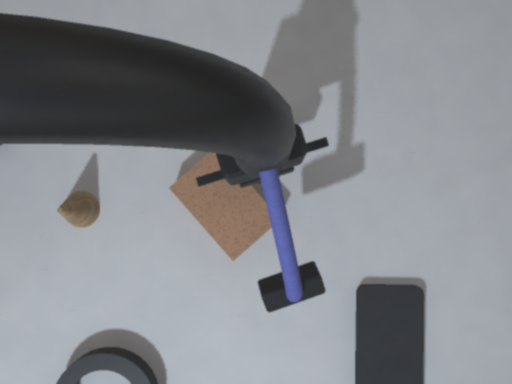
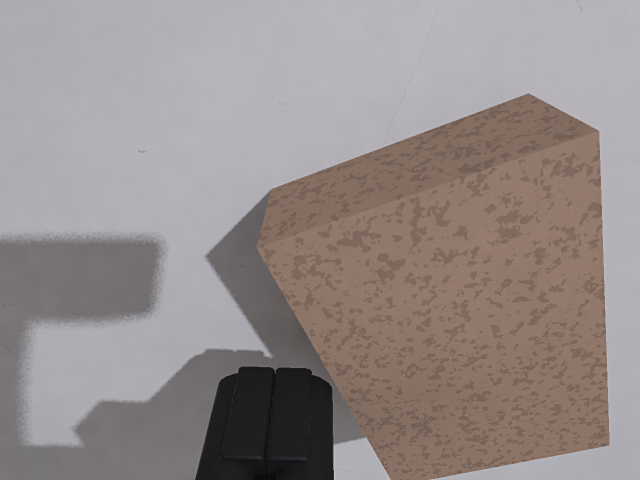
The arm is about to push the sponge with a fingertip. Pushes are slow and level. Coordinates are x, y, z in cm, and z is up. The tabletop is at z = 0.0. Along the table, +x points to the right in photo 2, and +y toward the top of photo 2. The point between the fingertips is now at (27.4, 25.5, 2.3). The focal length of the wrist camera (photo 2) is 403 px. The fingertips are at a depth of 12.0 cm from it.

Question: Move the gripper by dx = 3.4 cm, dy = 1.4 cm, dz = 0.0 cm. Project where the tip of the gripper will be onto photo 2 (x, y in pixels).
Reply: (395, 362)

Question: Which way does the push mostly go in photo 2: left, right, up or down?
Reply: right

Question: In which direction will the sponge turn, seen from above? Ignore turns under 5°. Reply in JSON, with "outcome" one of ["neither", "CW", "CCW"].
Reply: {"outcome": "neither"}

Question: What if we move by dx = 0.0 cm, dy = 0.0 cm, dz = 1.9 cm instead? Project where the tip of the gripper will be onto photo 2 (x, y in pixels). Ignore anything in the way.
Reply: (269, 455)

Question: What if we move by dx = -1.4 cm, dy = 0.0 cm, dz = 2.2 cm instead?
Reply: (211, 466)

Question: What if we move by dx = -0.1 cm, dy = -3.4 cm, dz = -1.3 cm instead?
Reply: (281, 420)
